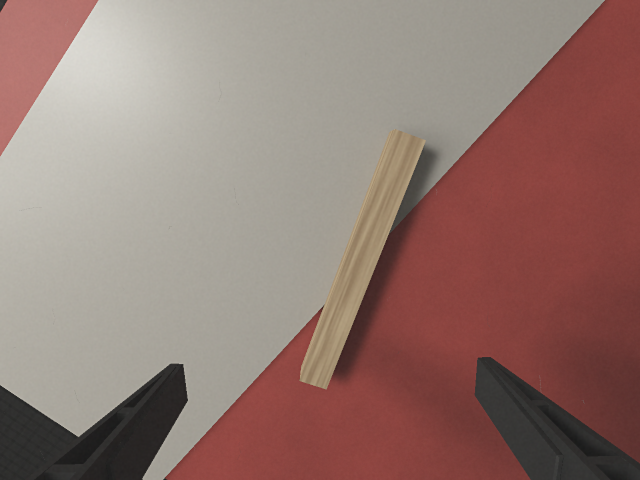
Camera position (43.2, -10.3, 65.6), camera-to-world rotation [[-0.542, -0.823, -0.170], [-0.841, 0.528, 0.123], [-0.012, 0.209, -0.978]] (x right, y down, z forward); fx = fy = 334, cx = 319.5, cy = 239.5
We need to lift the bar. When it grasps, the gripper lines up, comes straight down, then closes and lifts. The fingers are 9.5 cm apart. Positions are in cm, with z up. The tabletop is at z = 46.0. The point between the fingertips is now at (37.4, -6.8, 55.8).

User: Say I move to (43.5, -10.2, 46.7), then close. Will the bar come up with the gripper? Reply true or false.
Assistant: false

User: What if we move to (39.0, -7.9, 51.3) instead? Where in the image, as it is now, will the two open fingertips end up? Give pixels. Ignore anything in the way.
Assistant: (224, 281) and (435, 276)

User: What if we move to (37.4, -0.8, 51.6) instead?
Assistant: (122, 386) and (321, 382)

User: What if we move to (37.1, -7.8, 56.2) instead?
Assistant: (211, 382) and (515, 376)

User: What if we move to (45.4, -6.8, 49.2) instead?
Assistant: (139, 172) and (336, 166)

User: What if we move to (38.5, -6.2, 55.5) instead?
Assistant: (155, 359) and (439, 353)

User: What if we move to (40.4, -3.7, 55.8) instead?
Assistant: (55, 356) and (346, 350)

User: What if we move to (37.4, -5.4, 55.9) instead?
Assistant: (151, 403) and (438, 398)
